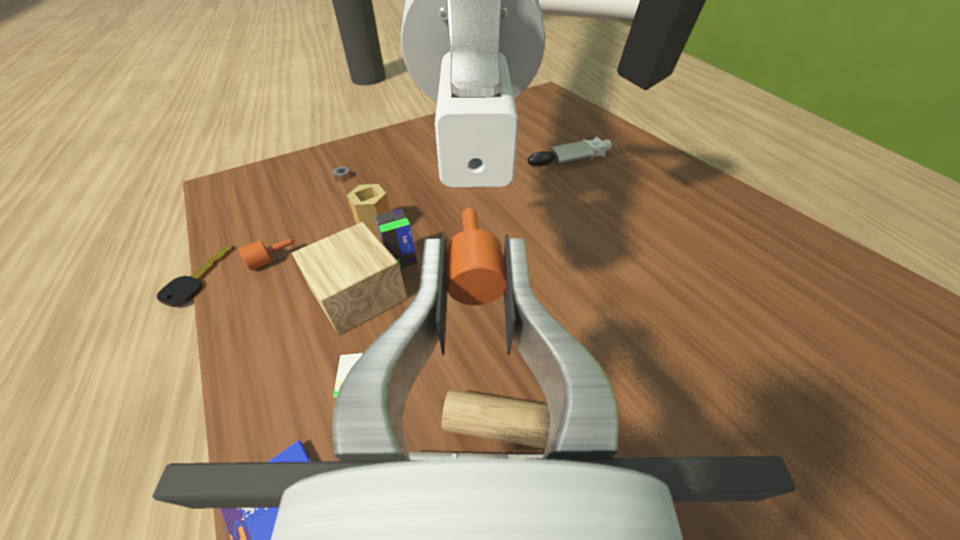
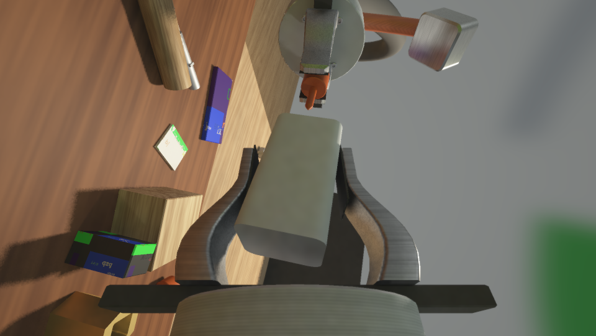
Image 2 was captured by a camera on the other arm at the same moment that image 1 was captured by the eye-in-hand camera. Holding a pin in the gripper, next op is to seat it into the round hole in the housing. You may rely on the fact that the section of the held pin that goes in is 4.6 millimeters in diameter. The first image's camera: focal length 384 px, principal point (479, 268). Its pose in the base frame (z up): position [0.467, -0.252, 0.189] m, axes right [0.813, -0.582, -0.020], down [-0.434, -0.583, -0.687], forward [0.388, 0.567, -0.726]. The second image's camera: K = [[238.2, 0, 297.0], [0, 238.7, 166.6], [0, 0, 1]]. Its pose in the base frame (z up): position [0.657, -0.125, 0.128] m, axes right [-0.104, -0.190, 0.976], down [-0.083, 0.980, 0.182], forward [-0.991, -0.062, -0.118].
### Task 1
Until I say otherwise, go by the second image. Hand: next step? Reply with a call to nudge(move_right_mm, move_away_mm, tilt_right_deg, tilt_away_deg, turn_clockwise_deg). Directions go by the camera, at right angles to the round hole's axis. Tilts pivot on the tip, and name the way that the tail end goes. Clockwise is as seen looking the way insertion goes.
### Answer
nudge(-0.7, -2.7, 1, 3, 0)

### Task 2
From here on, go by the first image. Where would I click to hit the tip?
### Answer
(468, 208)

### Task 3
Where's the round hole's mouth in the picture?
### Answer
(476, 165)

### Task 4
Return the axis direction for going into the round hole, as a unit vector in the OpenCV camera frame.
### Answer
[-0.02, -0.73, 0.68]

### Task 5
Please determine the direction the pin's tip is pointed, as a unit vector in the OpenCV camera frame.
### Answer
[-0.09, -0.73, 0.68]

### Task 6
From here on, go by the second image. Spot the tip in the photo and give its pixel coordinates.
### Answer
(307, 109)

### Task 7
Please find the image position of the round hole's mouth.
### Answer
(298, 136)

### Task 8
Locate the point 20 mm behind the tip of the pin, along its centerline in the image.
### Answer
(313, 88)

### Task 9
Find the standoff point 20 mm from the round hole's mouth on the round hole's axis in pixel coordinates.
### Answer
(305, 111)

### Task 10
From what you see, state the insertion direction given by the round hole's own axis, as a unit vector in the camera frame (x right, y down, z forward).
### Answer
[-0.21, 0.77, -0.61]

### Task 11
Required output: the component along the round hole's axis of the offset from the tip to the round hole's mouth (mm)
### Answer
25.9

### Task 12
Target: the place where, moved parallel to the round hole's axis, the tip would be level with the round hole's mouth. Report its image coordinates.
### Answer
(298, 140)

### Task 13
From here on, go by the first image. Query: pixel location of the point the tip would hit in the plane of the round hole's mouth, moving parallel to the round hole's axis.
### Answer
(468, 165)
